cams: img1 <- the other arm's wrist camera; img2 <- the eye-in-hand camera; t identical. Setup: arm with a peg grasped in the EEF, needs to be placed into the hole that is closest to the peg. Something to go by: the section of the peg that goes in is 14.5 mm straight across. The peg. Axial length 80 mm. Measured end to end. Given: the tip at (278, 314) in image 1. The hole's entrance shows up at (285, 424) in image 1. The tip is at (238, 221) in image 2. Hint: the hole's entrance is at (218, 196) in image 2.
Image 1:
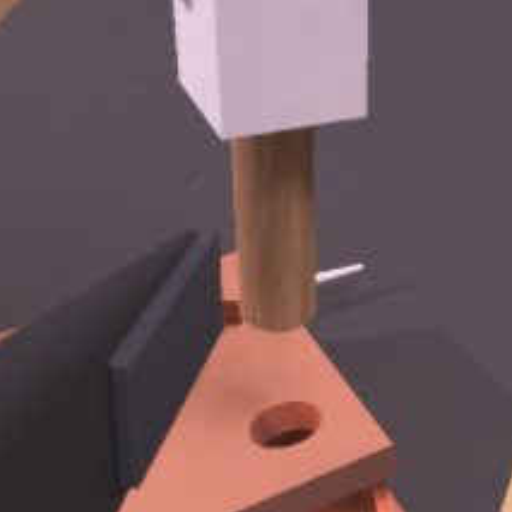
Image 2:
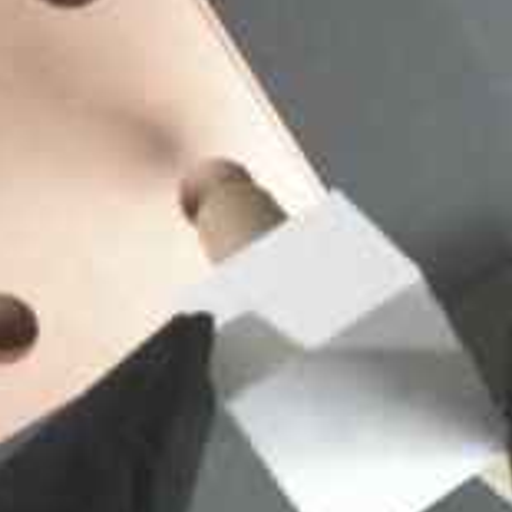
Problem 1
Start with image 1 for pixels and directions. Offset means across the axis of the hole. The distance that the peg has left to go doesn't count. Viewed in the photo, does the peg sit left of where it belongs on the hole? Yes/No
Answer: No

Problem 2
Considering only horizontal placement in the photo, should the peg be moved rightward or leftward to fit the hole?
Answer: It should be moved leftward.

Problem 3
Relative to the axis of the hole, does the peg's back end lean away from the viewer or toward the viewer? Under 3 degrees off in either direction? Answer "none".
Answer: Toward

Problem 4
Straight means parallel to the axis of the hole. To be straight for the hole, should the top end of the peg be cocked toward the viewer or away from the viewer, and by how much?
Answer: Away from the viewer, 4°

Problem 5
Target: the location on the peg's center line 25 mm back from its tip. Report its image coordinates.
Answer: (274, 201)

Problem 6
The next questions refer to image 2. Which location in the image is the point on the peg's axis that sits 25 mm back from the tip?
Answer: (270, 268)

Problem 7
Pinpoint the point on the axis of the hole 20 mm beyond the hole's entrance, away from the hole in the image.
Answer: (218, 227)

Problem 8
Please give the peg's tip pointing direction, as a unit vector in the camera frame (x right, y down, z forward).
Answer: [-0.28, -0.32, 0.90]

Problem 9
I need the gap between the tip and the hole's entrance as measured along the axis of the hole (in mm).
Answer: 25

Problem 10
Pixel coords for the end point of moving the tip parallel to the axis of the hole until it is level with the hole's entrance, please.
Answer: (236, 183)

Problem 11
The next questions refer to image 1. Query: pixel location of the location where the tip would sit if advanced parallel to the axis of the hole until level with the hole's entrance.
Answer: (304, 415)

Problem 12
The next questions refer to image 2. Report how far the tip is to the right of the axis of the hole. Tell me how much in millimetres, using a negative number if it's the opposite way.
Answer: +3

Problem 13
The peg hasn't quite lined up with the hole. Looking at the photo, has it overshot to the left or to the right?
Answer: It has overshot to the right.
